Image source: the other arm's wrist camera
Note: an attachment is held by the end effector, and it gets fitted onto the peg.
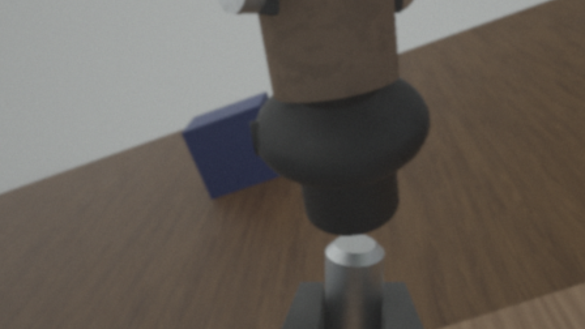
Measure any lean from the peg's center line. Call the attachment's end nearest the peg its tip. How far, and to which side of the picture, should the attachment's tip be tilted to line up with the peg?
7° to the left
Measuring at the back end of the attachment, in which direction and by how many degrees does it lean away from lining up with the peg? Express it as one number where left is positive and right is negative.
+7°
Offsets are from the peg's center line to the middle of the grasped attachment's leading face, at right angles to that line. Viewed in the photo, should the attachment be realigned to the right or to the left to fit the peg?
Right
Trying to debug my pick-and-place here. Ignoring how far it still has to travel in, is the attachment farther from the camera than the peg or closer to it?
Closer
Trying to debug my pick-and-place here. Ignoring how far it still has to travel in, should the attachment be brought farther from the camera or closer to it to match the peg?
Farther
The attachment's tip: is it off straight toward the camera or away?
Away, by 18°.
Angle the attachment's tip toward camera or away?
toward
